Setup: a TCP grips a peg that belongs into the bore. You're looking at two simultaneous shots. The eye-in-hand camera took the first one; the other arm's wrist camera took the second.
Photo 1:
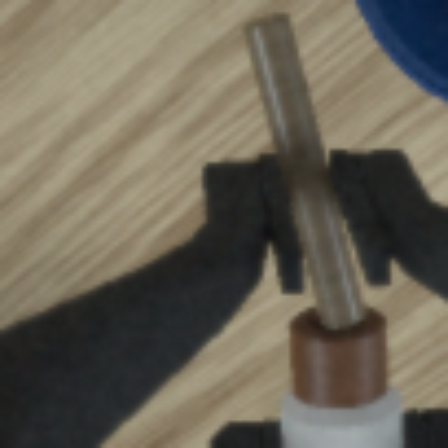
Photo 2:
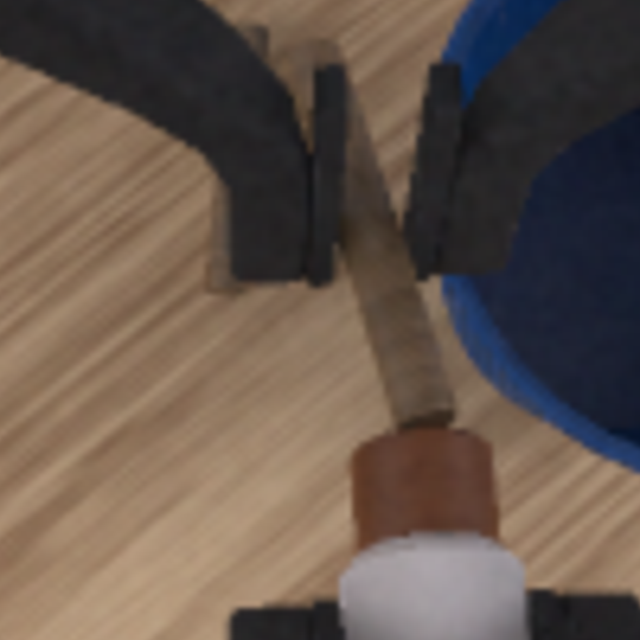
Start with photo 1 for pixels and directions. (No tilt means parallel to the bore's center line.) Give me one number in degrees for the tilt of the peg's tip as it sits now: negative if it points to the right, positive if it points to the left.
-11°

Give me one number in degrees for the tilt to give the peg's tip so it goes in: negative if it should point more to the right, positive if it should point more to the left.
+11°

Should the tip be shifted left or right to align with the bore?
Left
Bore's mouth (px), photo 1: [337, 319]
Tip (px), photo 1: [344, 319]
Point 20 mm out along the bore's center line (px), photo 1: [329, 147]
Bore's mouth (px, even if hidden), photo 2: [420, 451]
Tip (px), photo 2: [427, 423]
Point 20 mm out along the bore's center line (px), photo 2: [400, 221]
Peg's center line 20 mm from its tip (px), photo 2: [358, 200]
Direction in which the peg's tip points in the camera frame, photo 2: [0.25, 0.92, -0.31]
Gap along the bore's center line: 1 mm
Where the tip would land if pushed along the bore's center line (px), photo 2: [429, 437]
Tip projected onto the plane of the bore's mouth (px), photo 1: [344, 328]
